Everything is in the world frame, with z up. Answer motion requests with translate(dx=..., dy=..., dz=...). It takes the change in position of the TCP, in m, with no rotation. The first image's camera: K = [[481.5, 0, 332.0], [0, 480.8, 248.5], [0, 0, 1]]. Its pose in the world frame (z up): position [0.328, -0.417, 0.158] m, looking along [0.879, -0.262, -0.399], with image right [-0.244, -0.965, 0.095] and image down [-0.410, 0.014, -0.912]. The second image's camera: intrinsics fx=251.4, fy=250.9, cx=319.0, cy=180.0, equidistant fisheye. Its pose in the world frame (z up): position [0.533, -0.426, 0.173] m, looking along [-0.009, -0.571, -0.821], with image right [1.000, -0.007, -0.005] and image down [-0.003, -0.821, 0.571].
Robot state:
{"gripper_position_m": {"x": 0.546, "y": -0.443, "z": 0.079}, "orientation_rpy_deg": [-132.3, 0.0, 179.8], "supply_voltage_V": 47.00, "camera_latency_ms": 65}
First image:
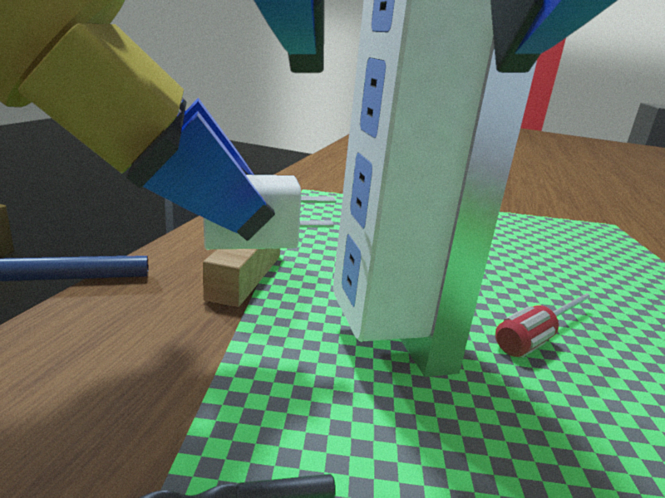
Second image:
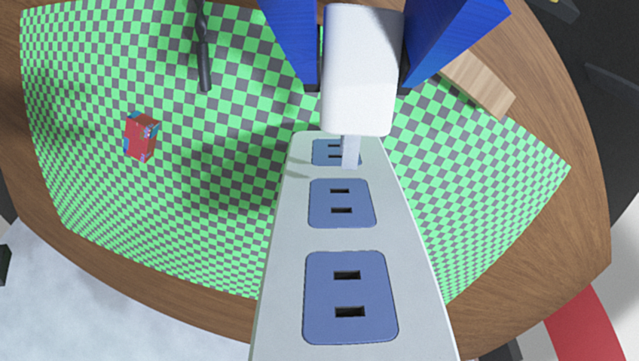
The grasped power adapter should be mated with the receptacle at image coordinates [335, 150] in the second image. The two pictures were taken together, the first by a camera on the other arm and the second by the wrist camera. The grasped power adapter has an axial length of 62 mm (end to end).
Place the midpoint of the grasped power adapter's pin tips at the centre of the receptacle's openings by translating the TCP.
translate(dx=-0.003, dy=-0.011, dz=-0.031)
